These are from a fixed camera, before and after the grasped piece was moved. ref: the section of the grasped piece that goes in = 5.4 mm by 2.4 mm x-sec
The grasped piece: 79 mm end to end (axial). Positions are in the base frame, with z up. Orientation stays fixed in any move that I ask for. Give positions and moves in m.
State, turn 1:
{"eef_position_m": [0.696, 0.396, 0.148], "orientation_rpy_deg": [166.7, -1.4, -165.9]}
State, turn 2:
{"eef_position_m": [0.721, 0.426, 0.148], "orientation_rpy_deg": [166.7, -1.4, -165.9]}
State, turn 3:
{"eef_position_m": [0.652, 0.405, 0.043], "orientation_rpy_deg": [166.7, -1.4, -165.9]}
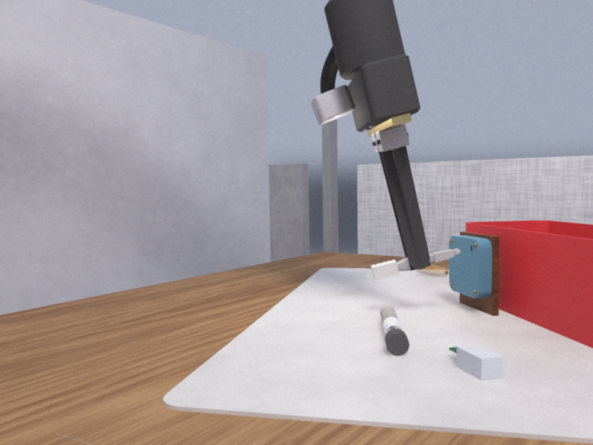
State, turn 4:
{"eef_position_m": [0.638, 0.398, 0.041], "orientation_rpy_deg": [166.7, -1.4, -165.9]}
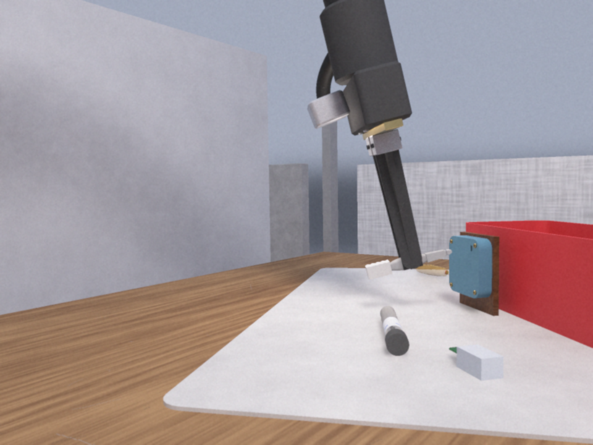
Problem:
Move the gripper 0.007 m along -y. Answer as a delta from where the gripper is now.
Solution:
[0.000, -0.007, 0.000]
